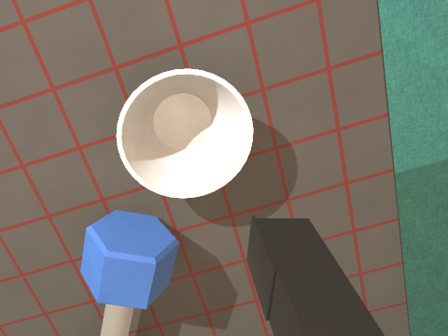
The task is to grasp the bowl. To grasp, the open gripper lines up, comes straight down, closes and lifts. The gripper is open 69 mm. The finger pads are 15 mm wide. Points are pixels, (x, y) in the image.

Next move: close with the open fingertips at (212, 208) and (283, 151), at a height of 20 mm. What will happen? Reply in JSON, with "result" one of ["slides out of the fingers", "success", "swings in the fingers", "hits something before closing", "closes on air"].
{"result": "closes on air"}
